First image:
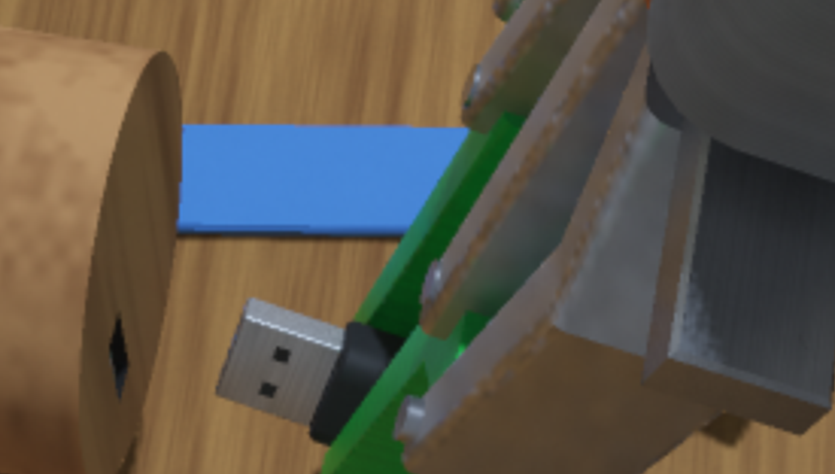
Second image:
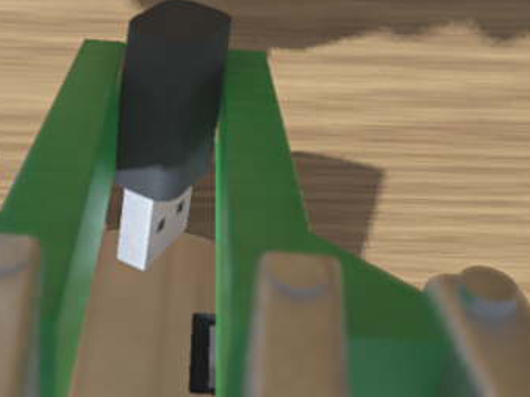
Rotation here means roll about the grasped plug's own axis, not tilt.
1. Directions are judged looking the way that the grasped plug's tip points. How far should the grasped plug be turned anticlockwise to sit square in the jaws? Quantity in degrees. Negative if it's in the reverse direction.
27.5
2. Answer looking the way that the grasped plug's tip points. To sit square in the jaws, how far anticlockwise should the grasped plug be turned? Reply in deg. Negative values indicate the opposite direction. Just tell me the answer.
27.5
